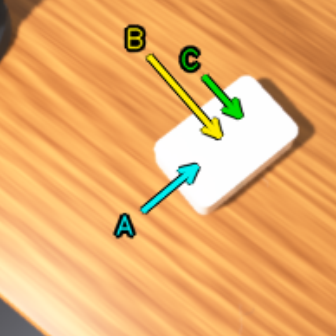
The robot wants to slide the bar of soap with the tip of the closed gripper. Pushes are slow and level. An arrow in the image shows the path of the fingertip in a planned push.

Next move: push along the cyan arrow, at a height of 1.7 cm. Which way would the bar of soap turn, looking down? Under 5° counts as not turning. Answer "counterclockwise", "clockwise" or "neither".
neither
